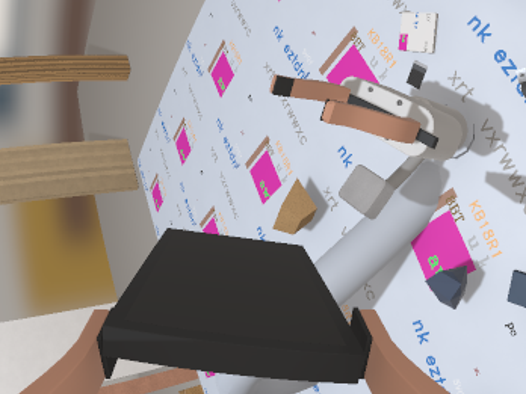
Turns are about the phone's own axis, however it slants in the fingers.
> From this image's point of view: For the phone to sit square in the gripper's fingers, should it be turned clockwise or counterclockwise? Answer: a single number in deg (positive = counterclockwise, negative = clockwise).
8
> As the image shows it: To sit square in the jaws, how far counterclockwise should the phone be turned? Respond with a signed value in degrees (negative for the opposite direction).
8
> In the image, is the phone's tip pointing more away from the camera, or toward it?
away
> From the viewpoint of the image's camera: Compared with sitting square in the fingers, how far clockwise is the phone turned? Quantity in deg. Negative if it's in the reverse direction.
8
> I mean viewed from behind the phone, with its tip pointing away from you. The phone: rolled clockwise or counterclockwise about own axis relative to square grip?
clockwise
